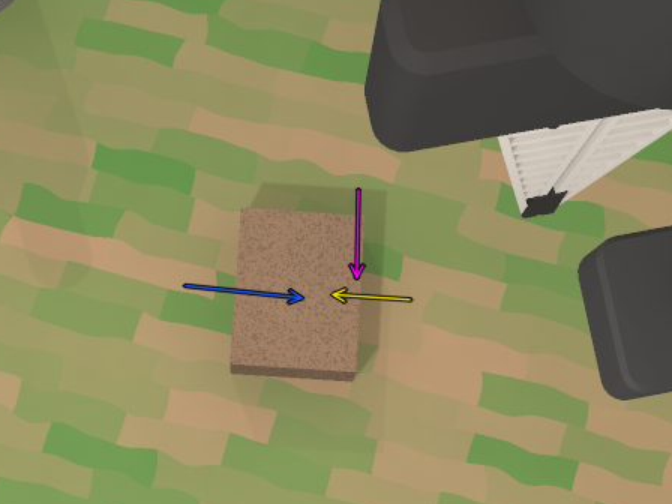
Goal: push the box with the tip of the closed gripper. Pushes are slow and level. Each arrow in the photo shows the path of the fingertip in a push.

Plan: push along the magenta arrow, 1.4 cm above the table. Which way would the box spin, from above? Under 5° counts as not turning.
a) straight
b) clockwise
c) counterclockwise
b
